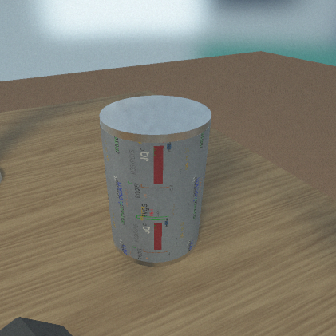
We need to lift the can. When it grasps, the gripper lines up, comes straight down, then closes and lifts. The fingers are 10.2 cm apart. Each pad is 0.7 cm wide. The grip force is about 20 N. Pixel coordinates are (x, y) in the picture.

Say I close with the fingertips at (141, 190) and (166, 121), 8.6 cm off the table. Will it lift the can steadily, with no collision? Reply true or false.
true
